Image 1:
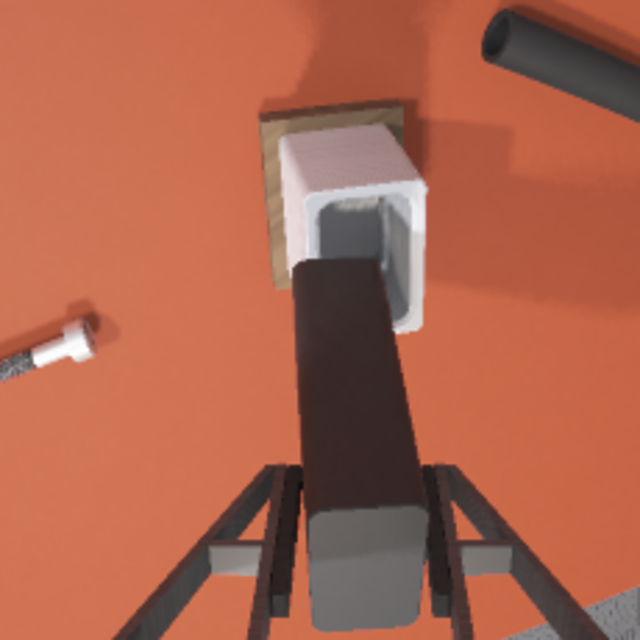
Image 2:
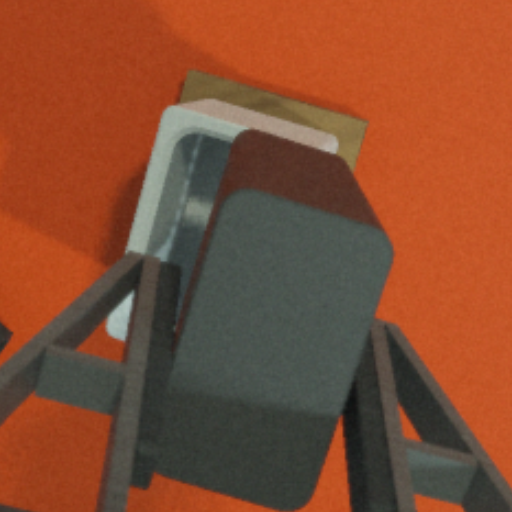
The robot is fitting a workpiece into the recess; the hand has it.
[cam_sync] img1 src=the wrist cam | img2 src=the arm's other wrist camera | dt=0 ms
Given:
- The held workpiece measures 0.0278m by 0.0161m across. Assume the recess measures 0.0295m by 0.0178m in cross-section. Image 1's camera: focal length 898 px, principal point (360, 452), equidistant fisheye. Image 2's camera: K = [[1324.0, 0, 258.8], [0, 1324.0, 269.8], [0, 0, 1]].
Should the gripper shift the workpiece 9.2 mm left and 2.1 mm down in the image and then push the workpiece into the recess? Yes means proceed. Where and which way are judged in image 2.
No. Swing the workpiece's rear end 8 degrees left, pivoting on its tip. Then make that move, and slide it straight in.
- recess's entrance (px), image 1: (367, 267)
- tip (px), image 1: (337, 320)
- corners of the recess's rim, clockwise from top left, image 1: (319, 206), (413, 194), (410, 322), (325, 335)
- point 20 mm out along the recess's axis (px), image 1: (395, 325)
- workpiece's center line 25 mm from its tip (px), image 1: (347, 409)
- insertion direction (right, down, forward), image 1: [-0.23, -0.67, 0.70]
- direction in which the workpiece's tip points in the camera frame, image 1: [-0.09, -0.70, 0.71]
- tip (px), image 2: (265, 240)
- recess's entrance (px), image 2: (210, 244)
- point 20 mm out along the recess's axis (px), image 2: (181, 267)
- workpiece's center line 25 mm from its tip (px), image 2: (265, 278)
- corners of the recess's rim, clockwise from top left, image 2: (178, 127), (298, 163), (241, 360), (124, 323)
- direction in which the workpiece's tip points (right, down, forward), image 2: [0.00, -0.19, 0.98]
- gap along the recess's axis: 9.6 mm
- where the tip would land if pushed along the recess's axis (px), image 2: (274, 231)
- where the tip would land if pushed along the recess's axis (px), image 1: (326, 293)
